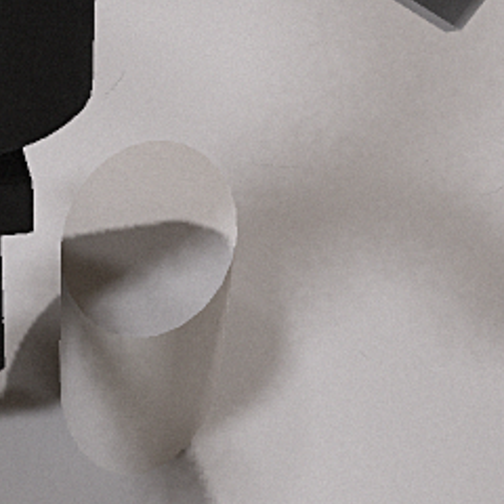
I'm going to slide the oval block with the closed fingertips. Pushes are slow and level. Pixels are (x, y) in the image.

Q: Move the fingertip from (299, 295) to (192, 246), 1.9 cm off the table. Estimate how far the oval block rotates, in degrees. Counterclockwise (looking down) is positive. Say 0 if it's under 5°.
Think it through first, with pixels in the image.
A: In the image, it goes mostly left.
The center of mass is at (146, 292).
The push's line passes above the center of mass.
Pushing left, above the center of mass, turns it counterclockwise.
Answer: 28
